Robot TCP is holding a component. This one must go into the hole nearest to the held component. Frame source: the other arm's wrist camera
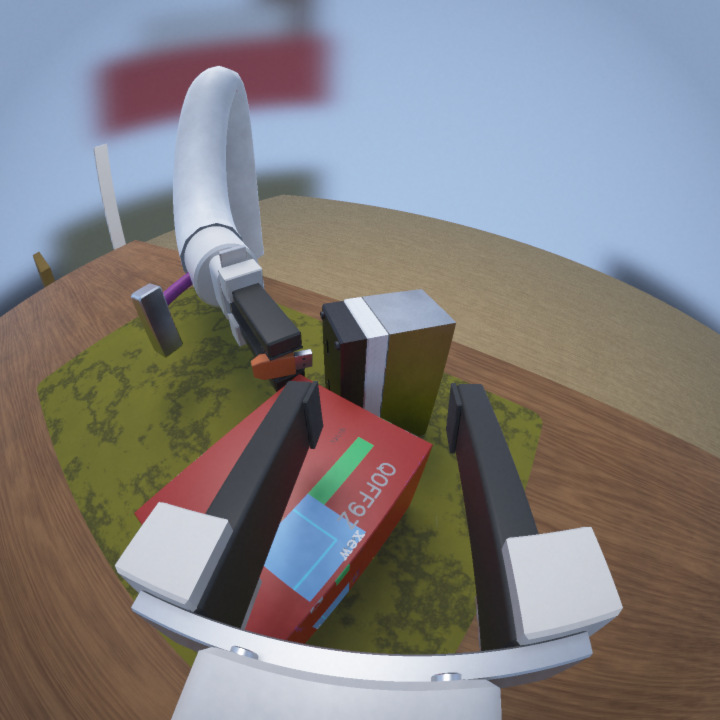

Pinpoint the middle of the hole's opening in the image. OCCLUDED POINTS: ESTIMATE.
[327, 347]
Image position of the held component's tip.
[311, 357]
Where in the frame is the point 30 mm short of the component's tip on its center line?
[267, 366]
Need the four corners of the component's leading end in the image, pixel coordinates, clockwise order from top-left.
[310, 348], [312, 353], [312, 366], [311, 362]
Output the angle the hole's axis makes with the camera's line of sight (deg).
79°
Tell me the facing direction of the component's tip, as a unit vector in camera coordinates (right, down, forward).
[0.93, -0.18, 0.31]
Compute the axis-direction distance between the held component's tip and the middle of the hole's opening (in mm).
12.5 mm
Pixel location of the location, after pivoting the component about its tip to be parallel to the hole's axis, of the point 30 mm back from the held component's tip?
[267, 366]
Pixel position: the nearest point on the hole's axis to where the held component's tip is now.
[309, 351]
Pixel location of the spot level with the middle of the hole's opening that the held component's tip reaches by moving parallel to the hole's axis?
[329, 354]
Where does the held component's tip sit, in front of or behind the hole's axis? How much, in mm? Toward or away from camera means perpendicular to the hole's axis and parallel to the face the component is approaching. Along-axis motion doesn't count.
Hard to tell from this view: somewhere between 16.0 mm in front and 0.0 mm. I'd look again from closer, or from another side.
